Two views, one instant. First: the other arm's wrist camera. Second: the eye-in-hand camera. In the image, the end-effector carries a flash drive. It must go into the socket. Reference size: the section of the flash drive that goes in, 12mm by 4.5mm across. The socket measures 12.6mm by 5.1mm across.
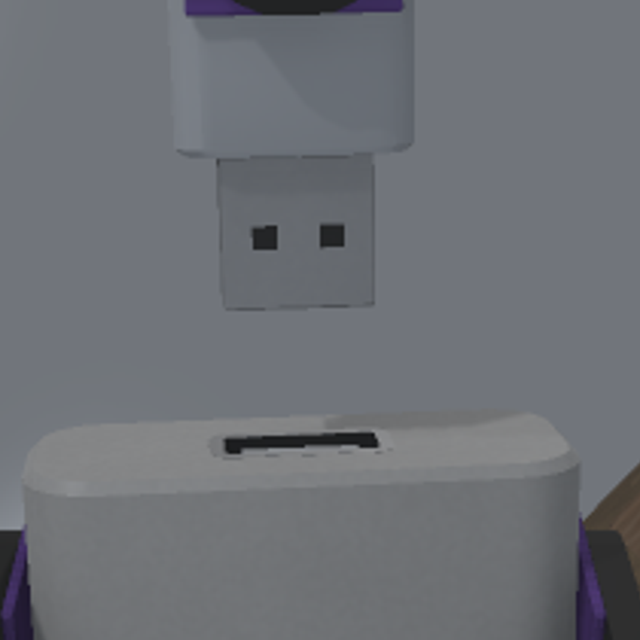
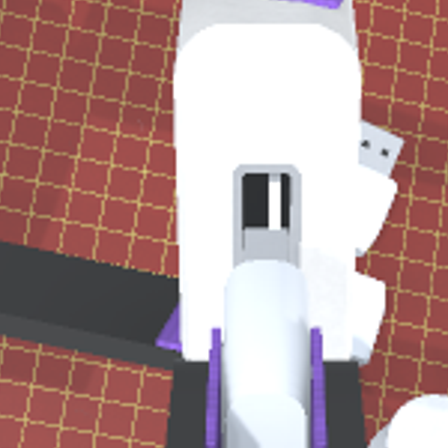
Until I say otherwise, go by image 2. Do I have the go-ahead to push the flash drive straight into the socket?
Yes. It's lined up and straight, so slide it straight in.
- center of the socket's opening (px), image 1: (300,443)
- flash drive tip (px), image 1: (297,304)
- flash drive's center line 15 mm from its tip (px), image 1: (293,111)
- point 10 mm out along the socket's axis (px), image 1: (298,322)
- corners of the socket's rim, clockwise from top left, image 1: (222,438), (373,431), (381,448), (225,454)
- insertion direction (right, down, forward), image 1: [0.02, 0.95, 0.31]
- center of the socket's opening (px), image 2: (266,225)
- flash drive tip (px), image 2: (266,279)
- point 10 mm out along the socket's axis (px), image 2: (266,271)
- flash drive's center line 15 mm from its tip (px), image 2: (266,358)
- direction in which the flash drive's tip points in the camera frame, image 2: [0.00, -0.54, 0.84]
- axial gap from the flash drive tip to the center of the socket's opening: 11.5 mm
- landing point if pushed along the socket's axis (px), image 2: (266,225)
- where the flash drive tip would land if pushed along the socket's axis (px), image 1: (300,443)
